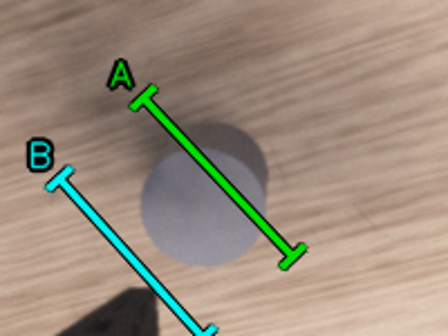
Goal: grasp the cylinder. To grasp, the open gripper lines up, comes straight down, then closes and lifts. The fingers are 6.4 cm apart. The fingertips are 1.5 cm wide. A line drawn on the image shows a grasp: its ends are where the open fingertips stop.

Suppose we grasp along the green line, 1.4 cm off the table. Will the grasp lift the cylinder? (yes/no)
yes
